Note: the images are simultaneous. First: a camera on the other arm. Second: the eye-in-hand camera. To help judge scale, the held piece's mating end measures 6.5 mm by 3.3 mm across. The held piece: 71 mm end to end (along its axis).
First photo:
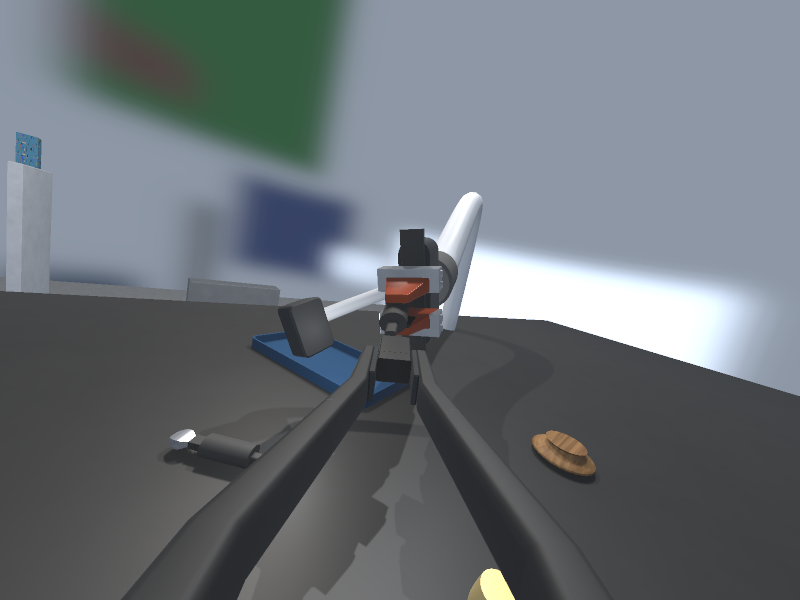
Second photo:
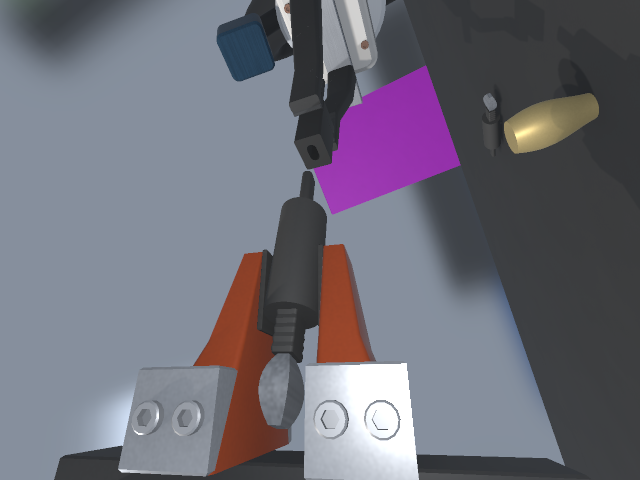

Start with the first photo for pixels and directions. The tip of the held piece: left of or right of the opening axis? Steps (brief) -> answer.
Tip at (390, 333), opening at (394, 346)
Gap along the axis ≈ 17.5 mm
Pushed straight in, it lands at (389, 347)
Its miss has a component of 5.6 px left
Scale that way ≈ 2.11 px/mm
Offset = 5.6 / 2.11 = 2.7 mm
Answer: left

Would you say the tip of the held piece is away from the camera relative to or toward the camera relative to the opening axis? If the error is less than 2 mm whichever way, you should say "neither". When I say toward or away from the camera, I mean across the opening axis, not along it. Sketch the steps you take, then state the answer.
The first photo: tip at (390, 333), opening at (394, 346)
The second photo: tip at (308, 177), opening at (313, 152)
Let g be the gap along the axis, d the offset away from the first photo's camera, and s the offset to the right in the first photo
s ≈ -2.6 mm
In the first photo it looks 6.4 mm out along the axis: 0.4 g - 0.91 d - 0.02 s = 6.4
In the second photo it looks 8.0 mm out along the axis: 0.59 g - 0.35 d + 0.73 s = 8.0
Solving: g = 17.1 mm, d = 0.5 mm
Answer: neither

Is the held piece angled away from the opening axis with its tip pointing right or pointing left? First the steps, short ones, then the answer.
Tip at (390, 333)
50 mm back along its center line: (397, 306)
If it were straight, that would be at (392, 307)
The difference has a component of 4.2 px right
At about 1.43 px/mm, that's 4.2 / 1.43 = 2.9 mm
Its back end leans asin(2.9 / 50) = 3° that way, so its tip points left
Answer: left

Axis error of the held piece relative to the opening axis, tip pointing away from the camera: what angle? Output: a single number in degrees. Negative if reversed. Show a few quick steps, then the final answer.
Tip at (390, 333)
50 mm back along its center line: (397, 306)
If it were straight, that would be at (392, 307)
The difference has a component of 1.7 px toward the camera
At about 1.37 px/mm, that's 1.7 / 1.37 = 1.2 mm
Its back end leans asin(1.2 / 50) = 1° that way, so its tip points away from the camera
Answer: 1

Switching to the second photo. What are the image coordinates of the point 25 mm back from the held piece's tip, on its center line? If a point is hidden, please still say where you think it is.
(301, 239)

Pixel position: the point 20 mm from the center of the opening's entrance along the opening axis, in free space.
(308, 189)

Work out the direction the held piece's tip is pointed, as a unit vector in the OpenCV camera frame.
[0.07, -0.81, 0.59]

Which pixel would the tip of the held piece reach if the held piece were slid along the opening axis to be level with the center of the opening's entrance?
(313, 146)

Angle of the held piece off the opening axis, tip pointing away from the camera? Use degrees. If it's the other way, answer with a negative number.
-4
